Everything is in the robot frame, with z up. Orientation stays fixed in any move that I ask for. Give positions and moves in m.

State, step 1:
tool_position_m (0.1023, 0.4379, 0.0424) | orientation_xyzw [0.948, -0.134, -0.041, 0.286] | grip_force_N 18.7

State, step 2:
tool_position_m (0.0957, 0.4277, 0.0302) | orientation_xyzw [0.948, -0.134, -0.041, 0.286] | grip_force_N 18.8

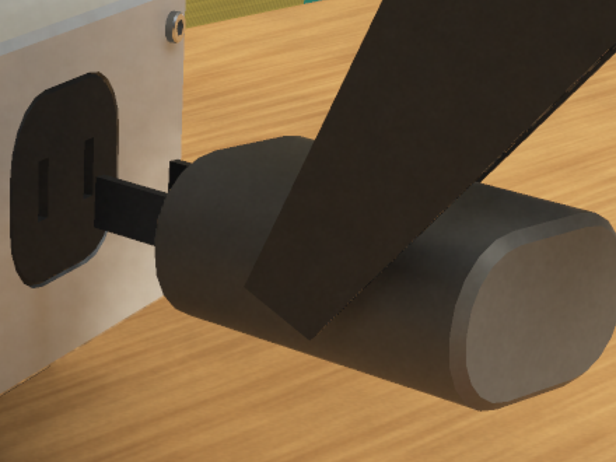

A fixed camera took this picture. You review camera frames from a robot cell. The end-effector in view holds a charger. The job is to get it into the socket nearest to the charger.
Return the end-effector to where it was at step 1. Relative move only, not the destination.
(0.0066, 0.0102, 0.0122)
